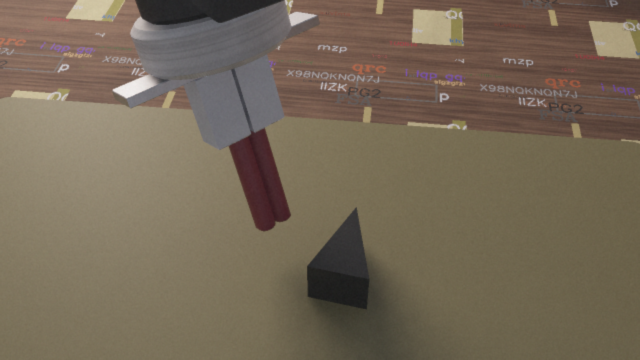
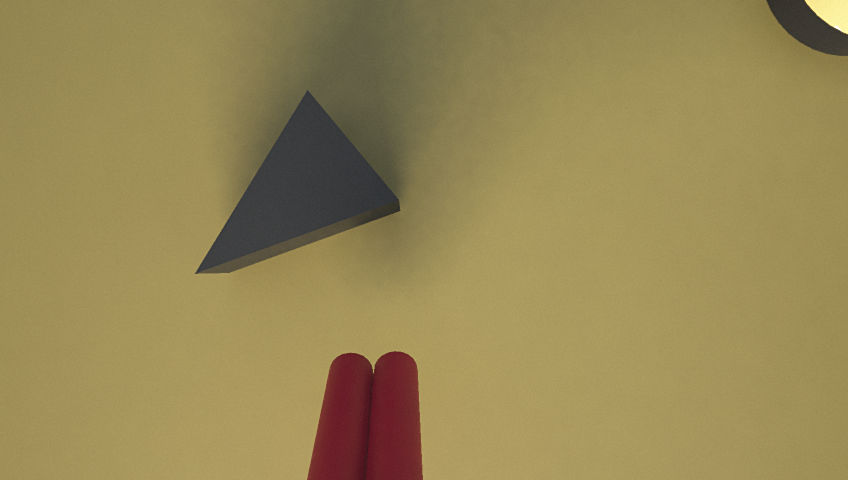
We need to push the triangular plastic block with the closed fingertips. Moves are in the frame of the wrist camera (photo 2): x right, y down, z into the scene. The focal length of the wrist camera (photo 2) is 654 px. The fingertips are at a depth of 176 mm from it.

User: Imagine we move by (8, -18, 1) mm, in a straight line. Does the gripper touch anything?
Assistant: No.

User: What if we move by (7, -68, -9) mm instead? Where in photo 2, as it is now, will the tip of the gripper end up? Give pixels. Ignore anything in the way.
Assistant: (398, 116)
